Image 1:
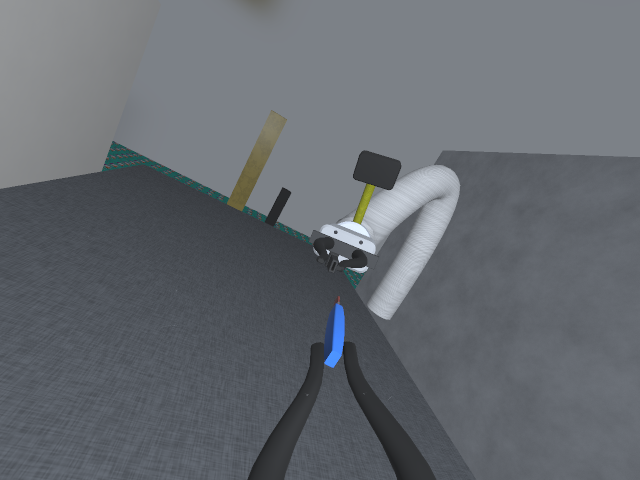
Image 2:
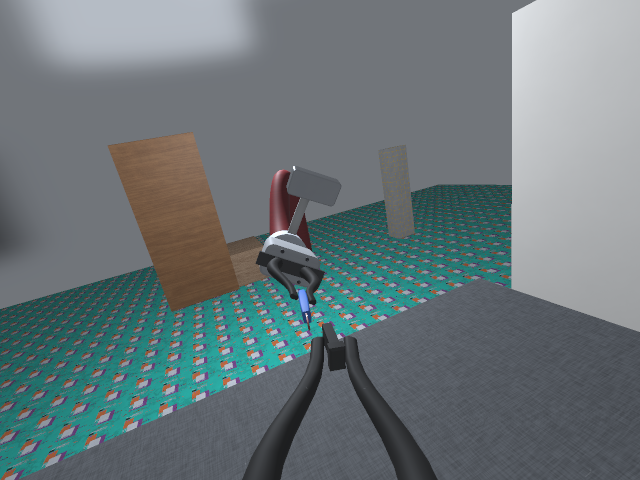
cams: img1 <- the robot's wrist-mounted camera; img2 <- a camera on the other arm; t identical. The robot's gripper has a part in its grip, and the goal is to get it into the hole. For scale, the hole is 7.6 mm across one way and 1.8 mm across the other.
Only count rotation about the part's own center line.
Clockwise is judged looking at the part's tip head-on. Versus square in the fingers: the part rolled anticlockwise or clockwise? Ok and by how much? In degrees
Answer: Anticlockwise, 30°

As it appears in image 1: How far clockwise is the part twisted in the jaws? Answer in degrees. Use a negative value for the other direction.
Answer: +30
